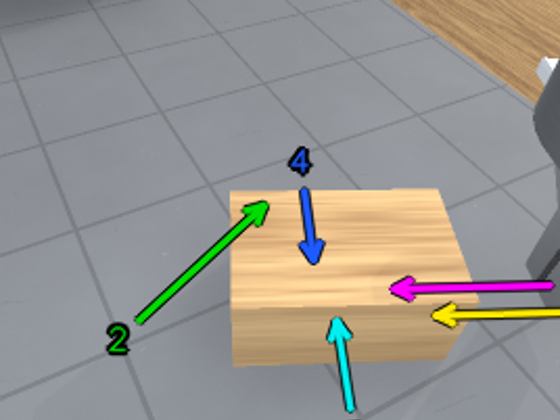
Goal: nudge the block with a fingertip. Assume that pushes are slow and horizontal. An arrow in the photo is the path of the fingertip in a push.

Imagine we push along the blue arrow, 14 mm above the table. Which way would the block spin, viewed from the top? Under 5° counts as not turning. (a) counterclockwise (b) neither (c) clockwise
a
